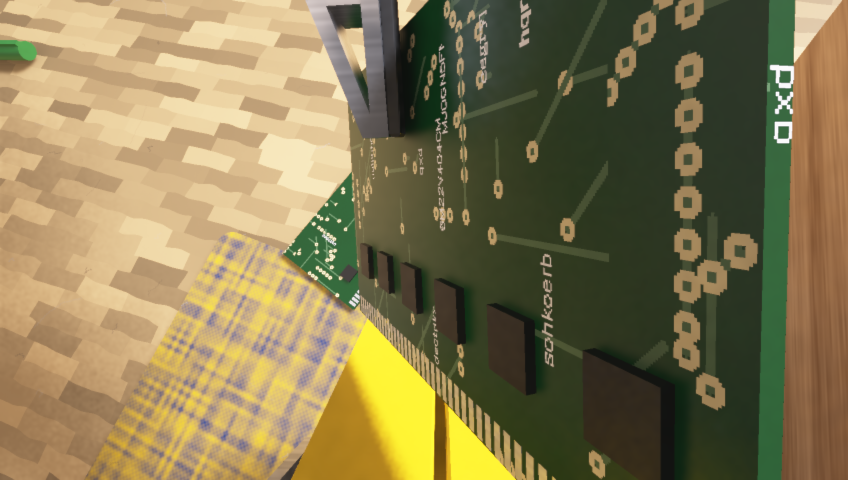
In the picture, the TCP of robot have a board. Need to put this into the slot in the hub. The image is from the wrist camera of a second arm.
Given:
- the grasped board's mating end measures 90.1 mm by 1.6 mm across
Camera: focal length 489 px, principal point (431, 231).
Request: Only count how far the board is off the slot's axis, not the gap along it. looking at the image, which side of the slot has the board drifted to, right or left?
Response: left
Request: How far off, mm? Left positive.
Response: 1 mm
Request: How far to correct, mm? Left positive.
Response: -1 mm
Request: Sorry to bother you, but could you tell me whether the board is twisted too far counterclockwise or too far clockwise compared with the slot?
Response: Counterclockwise
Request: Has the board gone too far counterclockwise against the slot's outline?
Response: Yes
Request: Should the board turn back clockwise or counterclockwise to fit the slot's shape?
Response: clockwise
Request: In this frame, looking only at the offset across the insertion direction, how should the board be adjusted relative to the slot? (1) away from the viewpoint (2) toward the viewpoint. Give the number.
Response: 1
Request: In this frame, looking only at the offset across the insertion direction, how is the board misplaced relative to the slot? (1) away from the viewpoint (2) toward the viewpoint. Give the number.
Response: 2
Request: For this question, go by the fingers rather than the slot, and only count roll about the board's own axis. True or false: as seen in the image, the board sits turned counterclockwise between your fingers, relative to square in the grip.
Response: True
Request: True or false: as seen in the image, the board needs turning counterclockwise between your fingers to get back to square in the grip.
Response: False
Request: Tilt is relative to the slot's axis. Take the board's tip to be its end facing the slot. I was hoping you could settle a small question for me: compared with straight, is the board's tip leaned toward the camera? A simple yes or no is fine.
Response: Yes
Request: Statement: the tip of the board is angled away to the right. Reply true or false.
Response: true
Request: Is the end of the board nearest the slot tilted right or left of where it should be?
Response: right
